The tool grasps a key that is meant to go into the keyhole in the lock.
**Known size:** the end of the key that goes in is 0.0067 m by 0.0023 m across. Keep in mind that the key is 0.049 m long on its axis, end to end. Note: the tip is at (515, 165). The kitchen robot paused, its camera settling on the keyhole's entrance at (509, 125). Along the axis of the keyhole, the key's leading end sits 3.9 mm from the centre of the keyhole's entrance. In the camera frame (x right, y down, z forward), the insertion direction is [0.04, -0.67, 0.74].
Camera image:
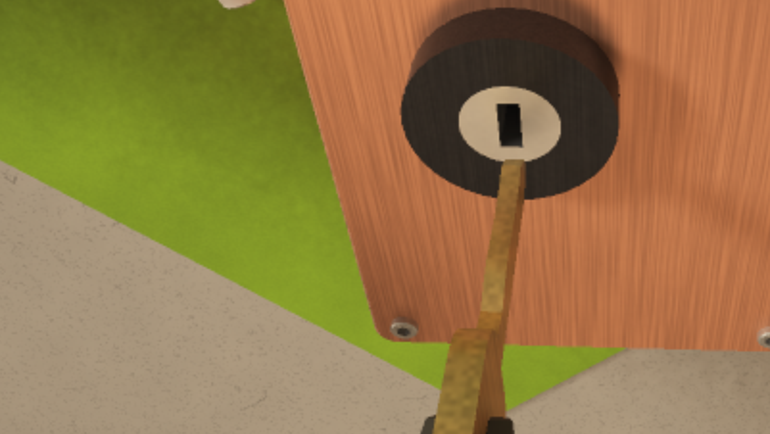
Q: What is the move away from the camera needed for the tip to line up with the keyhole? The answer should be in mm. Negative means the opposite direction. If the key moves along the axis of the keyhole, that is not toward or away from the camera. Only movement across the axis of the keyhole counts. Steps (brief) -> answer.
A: Tip at (515, 165), keyhole at (509, 125)
Gap along the axis ≈ 3.9 mm
Pushed straight in, it lands at (518, 143)
Its miss has a component of 16.4 px further from the camera
Scale that way ≈ 5.81 px/mm
Offset = 16.4 / 5.81 = 2.8 mm
So: -2.8
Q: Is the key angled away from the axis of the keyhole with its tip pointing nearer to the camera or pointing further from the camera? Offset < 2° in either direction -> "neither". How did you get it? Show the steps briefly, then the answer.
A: If it were straight, the key would be seen about 45° from end-on
It's seen about 46° from end-on
Its tail end leans 46 - 45 = 1° further from the camera, so its tip points nearer to the camera
So: neither
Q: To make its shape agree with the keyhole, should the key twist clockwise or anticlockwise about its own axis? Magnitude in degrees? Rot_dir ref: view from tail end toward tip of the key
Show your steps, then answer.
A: Across its tip, its midline runs from (506, 164) to (524, 165)
Matched to the keyhole, that would run from (506, 164) to (524, 165)
So it's rolled about 0°
So: 0°
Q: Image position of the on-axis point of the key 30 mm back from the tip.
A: (482, 381)
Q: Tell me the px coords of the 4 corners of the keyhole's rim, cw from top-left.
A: (496, 103), (519, 103), (523, 147), (500, 146)
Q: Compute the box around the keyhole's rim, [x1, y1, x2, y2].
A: [496, 103, 523, 147]
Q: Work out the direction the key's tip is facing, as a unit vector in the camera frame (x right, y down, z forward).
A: [0.05, -0.67, 0.74]
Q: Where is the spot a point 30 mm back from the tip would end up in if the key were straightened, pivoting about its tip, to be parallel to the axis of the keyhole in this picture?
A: (487, 381)
